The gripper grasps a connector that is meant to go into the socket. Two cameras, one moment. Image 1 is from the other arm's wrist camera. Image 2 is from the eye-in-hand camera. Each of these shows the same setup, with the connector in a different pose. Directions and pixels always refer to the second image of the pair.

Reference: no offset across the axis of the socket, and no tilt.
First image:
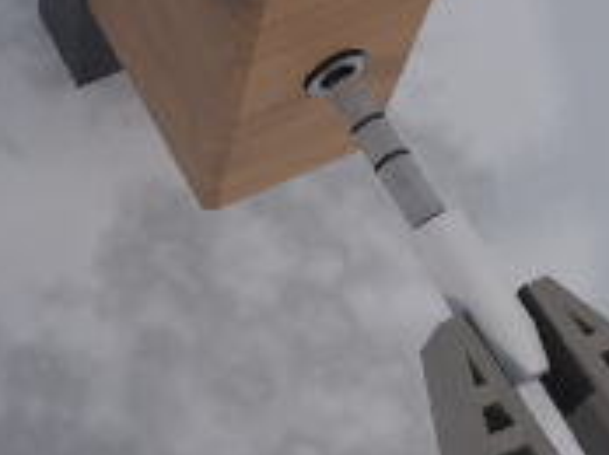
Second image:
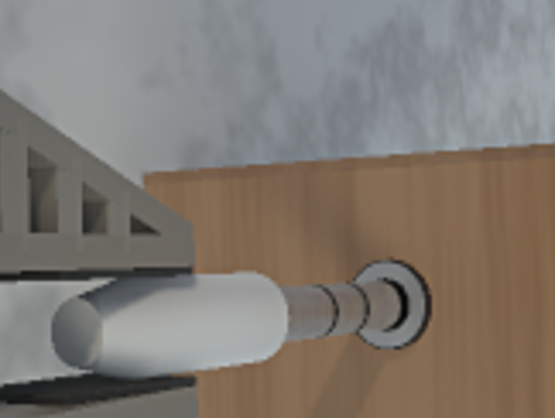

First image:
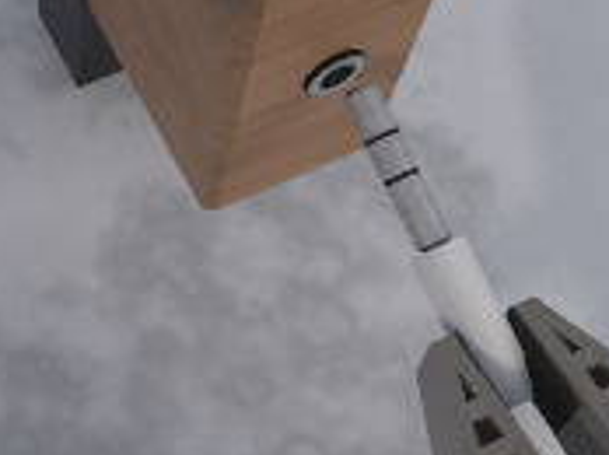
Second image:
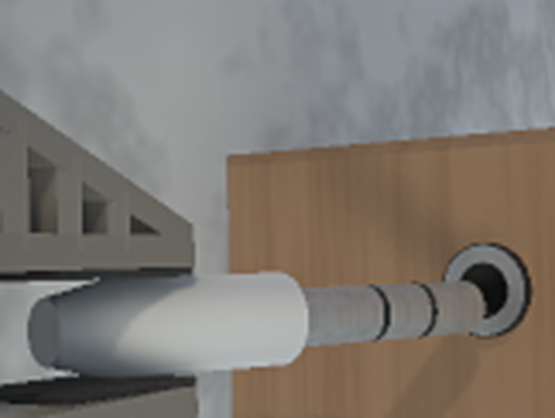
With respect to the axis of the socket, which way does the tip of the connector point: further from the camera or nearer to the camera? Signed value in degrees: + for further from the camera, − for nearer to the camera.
-14.7
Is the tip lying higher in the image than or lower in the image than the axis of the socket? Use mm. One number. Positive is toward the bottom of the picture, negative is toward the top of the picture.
1.9
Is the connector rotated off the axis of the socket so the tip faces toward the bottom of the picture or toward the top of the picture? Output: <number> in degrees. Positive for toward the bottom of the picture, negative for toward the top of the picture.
1.2
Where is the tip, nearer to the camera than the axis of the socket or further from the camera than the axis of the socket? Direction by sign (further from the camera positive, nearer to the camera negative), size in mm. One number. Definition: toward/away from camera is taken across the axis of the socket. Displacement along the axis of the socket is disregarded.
0.2
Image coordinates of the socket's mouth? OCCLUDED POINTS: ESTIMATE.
[483, 290]
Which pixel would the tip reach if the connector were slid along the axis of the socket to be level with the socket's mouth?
[483, 305]
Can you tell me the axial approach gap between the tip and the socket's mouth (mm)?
3.4

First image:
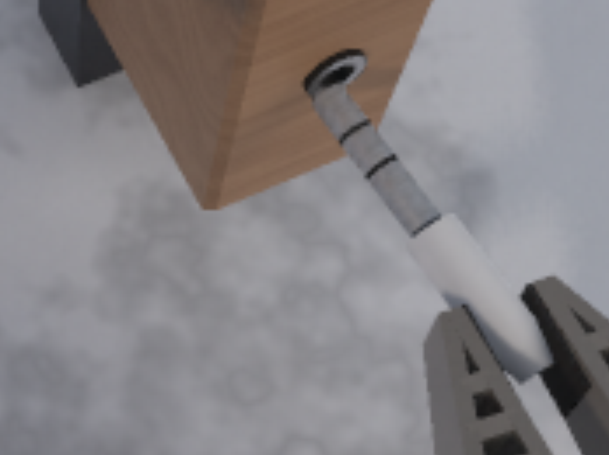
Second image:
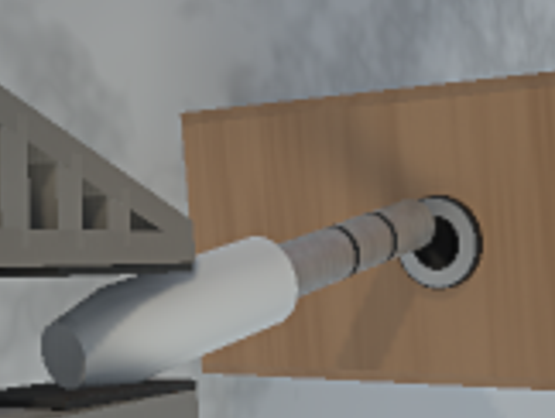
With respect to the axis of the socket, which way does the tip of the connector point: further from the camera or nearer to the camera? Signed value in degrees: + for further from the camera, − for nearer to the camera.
-5.7
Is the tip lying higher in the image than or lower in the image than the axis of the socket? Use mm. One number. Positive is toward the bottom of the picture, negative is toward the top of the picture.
-3.0
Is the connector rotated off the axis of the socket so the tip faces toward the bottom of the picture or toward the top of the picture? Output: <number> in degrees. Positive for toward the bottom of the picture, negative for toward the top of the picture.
-6.6
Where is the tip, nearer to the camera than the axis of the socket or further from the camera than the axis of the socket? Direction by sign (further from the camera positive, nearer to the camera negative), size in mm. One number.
1.7
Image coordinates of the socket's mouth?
[435, 242]
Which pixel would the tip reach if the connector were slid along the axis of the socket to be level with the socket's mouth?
[419, 221]
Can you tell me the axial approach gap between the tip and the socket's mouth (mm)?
0.5

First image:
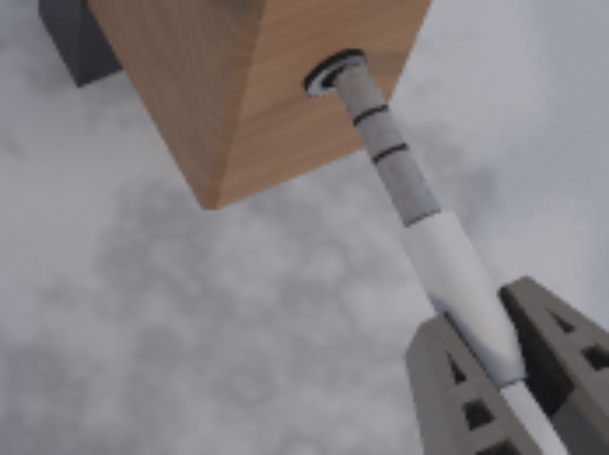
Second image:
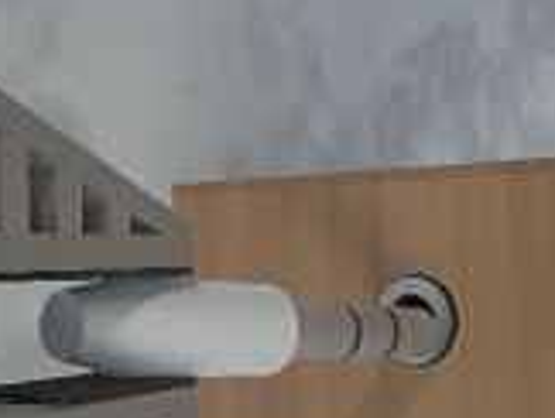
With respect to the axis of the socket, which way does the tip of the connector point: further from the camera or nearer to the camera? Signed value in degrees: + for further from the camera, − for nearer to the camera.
-3.6
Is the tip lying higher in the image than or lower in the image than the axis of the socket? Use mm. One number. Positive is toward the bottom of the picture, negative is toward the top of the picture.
1.7
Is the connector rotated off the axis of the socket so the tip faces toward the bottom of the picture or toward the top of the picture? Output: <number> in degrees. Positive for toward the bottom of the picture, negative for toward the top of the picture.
4.6
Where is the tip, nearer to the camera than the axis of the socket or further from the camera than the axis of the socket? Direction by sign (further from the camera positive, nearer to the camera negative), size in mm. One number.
-1.2
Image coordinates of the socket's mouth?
[412, 320]
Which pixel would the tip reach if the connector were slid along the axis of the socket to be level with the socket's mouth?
[421, 333]
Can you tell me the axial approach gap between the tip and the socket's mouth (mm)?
0.4
